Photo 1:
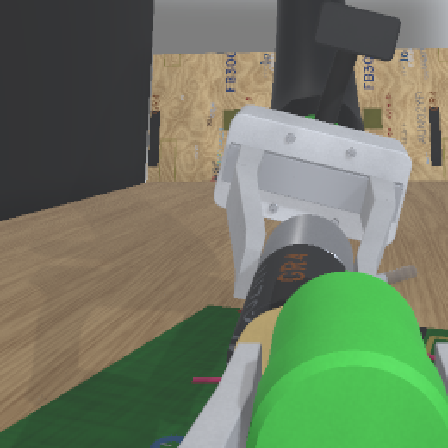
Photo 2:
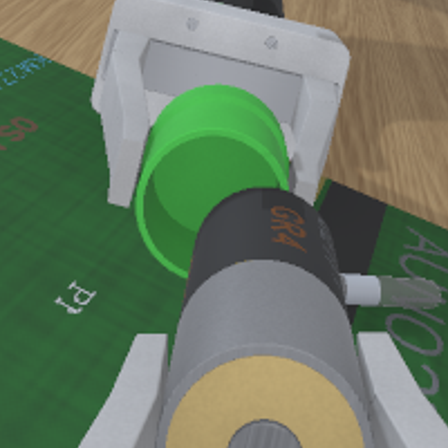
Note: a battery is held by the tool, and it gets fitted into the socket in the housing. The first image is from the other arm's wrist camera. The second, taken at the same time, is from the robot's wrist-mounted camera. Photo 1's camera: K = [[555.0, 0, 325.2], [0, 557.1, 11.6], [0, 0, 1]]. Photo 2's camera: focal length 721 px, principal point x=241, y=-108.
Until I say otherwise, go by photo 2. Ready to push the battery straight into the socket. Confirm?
No. Tilt the battery's back end 2 deg right, pivoting on its tip. Move the battery 0.0118 m left and 0.0106 m toward the camera. Then slide it straight in.

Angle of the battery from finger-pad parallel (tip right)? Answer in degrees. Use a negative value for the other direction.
2

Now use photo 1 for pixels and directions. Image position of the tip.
x=290, y=365

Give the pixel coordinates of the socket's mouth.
x=346, y=345

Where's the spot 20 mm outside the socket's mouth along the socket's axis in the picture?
x=343, y=302

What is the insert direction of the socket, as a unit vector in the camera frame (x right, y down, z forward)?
[0.00, 0.00, -1.00]

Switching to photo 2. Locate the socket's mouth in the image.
x=213, y=206

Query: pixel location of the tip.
x=264, y=257

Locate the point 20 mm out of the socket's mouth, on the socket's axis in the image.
x=210, y=246

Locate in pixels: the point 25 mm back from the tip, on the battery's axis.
x=264, y=318

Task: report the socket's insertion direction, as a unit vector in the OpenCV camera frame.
[-0.01, 0.01, 1.00]

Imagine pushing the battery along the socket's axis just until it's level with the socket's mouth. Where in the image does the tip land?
x=263, y=249

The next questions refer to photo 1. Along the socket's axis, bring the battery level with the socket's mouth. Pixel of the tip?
x=289, y=374
